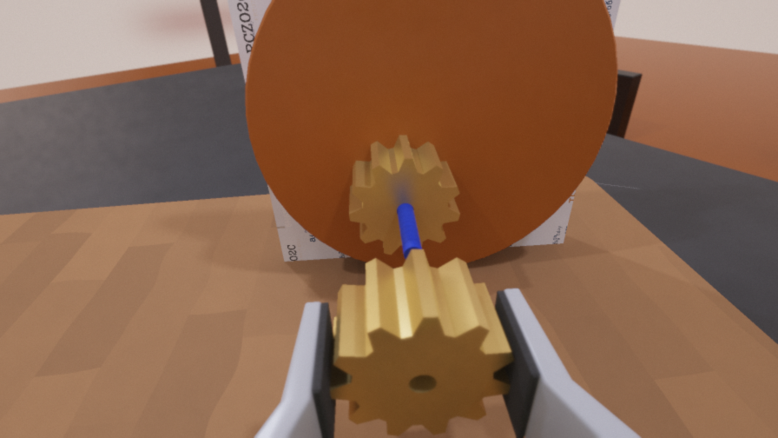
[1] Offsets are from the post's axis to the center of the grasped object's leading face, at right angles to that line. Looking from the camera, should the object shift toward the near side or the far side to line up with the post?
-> Near side

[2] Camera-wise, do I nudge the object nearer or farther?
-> nearer

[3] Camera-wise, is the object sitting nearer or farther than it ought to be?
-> farther

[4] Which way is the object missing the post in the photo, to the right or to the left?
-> It's missing it to the left.

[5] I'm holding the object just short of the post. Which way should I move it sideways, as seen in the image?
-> Right.

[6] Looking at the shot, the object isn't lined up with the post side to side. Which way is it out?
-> Left
